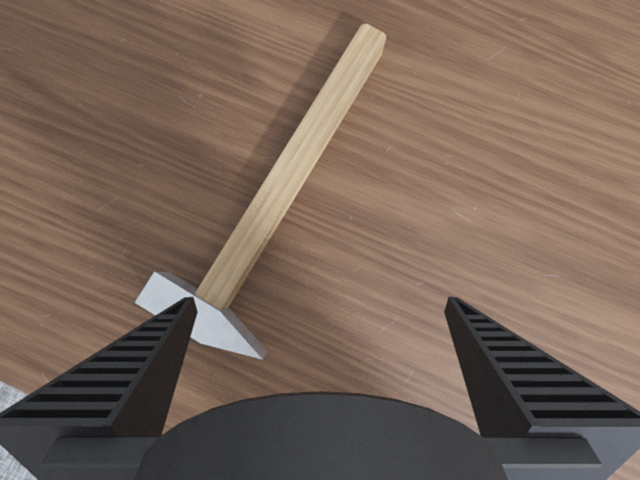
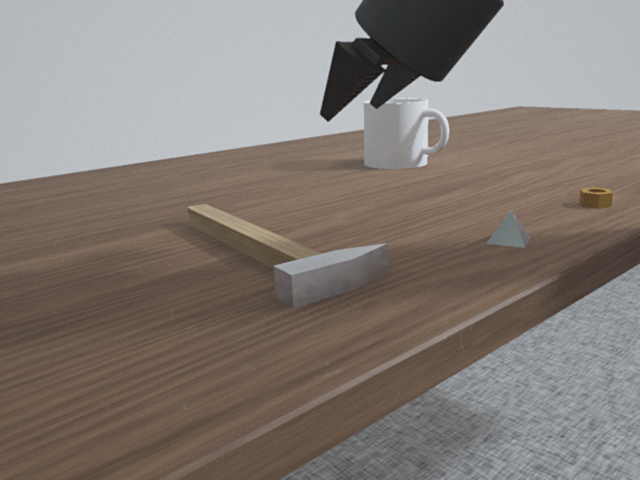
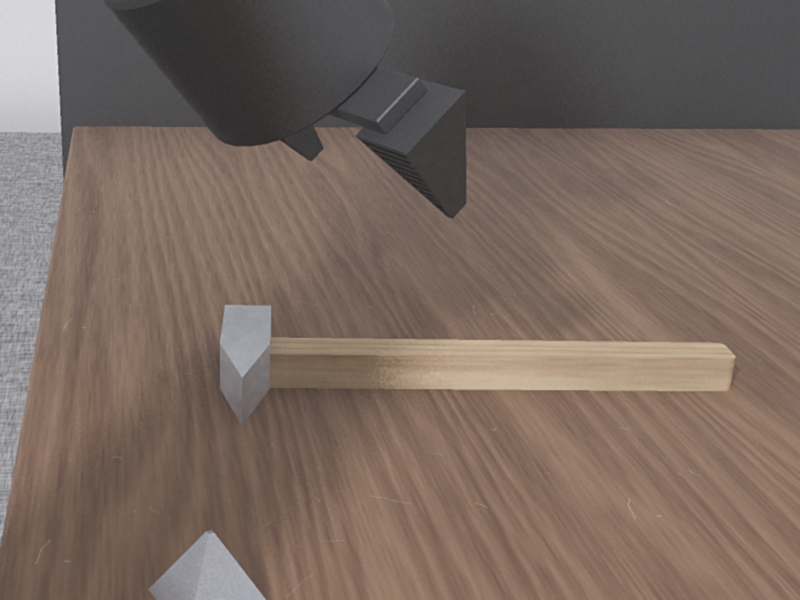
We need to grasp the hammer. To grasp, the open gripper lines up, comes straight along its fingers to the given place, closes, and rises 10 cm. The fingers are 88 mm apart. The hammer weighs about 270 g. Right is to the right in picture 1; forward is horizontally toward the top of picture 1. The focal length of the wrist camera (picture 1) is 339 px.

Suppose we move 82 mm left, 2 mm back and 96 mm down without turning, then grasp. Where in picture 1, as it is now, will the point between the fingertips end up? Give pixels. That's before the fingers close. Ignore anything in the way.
[190, 295]

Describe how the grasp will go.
It's held firmly, and lifts cleanly.

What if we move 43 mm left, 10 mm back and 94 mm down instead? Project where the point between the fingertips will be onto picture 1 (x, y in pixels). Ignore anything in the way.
[252, 308]

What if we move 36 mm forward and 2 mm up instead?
[320, 202]

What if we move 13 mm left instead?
[282, 305]

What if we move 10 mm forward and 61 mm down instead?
[320, 276]
